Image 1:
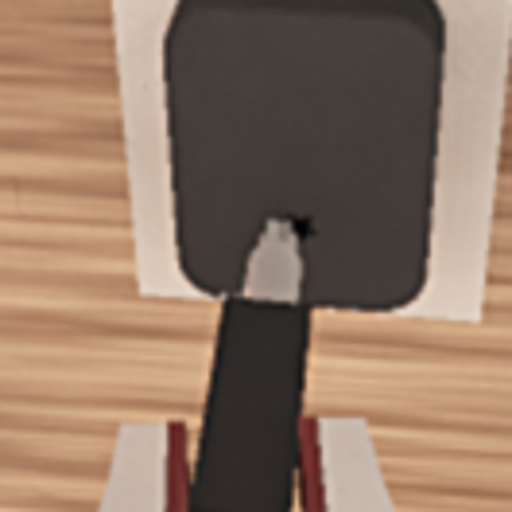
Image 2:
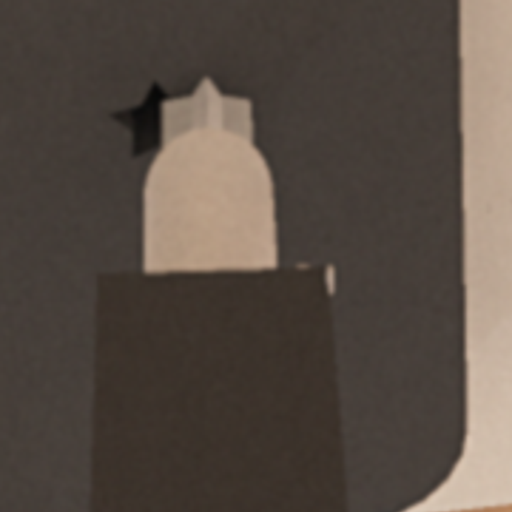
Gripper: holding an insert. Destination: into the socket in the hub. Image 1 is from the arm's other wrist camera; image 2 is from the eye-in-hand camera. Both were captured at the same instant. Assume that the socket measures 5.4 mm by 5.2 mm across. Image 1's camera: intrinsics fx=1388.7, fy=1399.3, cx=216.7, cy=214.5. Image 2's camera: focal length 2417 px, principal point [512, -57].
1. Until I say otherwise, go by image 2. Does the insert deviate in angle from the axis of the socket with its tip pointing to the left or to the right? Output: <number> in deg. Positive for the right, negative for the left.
2.4
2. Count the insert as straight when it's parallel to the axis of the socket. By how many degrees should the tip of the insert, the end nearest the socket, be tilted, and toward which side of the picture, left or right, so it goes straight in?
2.4° to the left
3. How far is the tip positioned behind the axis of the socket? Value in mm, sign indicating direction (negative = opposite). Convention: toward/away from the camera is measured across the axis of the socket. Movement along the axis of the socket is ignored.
-0.6
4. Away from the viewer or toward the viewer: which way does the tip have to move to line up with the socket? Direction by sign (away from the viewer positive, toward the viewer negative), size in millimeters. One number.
0.6
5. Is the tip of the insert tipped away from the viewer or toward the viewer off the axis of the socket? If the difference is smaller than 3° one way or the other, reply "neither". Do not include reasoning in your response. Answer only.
neither
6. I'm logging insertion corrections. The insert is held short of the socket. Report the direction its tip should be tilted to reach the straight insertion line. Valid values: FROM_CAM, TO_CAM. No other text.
FROM_CAM
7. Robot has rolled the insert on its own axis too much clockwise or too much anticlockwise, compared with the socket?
clockwise
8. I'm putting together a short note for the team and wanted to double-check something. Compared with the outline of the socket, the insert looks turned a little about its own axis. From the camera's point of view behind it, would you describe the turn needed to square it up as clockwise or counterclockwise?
Counterclockwise
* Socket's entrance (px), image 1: [299, 228]
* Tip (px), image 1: [279, 231]
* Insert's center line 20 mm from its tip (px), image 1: [266, 333]
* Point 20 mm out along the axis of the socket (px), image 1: [281, 333]
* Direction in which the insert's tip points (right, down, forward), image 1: [0.12, -0.60, 0.79]
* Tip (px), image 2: [206, 112]
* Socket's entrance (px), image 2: [158, 122]
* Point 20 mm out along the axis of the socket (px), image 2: [175, 357]
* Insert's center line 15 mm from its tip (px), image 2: [211, 289]
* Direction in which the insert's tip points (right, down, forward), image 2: [-0.12, -0.53, 0.84]
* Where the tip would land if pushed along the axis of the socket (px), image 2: [206, 109]
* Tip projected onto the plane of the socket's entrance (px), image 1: [279, 230]
